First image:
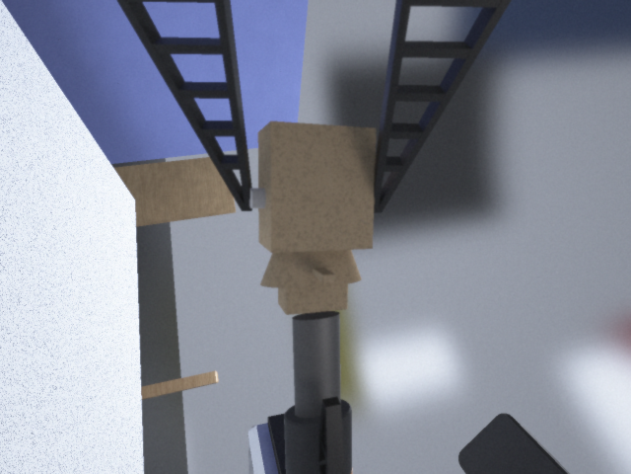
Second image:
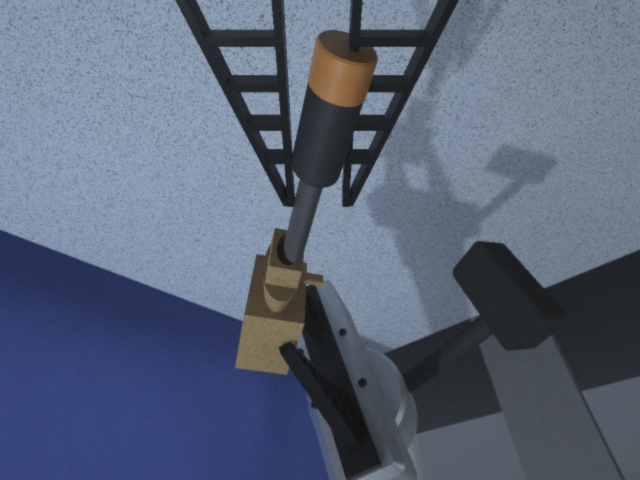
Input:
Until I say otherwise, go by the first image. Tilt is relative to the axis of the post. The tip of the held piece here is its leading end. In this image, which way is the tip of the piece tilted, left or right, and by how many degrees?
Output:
Left, 2 degrees
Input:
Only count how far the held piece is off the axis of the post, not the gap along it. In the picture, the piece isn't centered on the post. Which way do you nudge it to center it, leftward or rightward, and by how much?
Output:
Rightward, 1 mm
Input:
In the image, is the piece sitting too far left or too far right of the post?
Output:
Left
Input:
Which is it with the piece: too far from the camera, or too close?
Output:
Too far from the camera, 2 mm.
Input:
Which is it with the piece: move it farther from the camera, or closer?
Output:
Move it closer to the camera, 2 mm.
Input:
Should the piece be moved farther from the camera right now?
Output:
No
